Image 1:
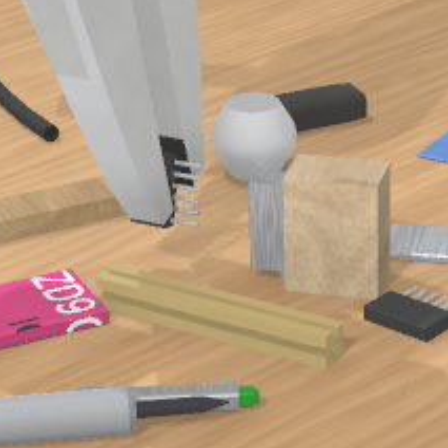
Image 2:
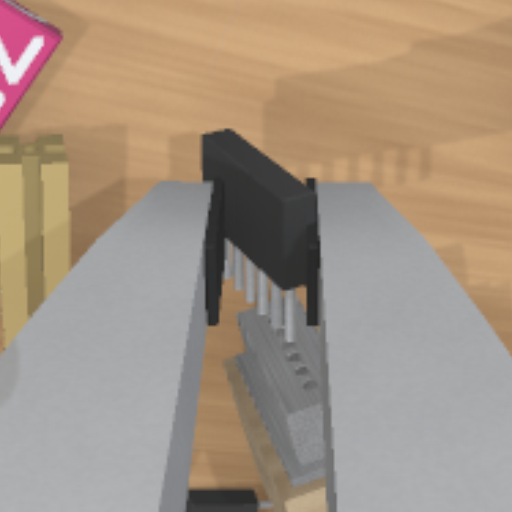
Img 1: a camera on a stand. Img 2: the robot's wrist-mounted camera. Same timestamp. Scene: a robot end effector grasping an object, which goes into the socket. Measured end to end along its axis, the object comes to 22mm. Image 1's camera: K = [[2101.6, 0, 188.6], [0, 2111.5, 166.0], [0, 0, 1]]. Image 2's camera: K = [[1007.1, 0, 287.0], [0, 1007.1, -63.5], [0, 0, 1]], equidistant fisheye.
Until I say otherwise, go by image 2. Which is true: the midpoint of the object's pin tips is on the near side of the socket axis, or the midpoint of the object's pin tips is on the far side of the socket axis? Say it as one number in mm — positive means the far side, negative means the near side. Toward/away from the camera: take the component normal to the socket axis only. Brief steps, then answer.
Image 2: leading end at (257, 306), socket at (290, 350)
Image 1: leading end at (199, 196), socket at (253, 218)
Let g be the gap along the axis, d the offset away from image 2's camera, and s the offset to the right in image 2
s ≈ -2.9 mm
In image 2 it looks 6.8 mm out along the axis: 0.78 g + 0.62 d + 0.01 s = 6.8
In image 1 it looks 16.3 mm out along the axis: 0.97 g - 0.14 d - 0.21 s = 16.3
Solving: g = 15.0 mm, d = -7.9 mm
Answer: -7.9
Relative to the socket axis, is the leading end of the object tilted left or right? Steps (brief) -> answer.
Leading end at (257, 306)
20 mm back along its center line: (255, 172)
If it were straight, that would be at (222, 179)
The difference has a component of 33.1 px right
At about 8.08 px/mm, that's 33.1 / 8.08 = 4.1 mm
Its rear end leans asin(4.1 / 20) = 12° that way, so its leading end points left
Answer: Left
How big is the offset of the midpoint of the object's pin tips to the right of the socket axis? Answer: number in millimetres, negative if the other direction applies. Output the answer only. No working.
-2.9
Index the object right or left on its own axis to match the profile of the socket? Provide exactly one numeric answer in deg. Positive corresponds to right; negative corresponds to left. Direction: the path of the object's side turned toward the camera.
-13
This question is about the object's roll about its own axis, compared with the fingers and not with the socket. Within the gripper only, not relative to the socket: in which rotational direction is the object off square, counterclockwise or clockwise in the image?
Counterclockwise
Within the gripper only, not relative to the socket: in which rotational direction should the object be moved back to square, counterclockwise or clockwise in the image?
Clockwise
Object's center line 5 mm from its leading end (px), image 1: (184, 193)
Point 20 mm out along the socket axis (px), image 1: (188, 212)
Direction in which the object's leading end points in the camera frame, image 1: [0.88, 0.16, -0.45]
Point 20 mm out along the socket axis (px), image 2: (262, 240)
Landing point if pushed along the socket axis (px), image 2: (280, 388)
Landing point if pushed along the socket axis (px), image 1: (249, 200)
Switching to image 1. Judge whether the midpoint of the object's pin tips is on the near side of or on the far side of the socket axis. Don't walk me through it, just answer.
Near side
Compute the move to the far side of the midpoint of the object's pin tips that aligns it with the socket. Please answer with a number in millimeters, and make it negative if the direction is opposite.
6.8
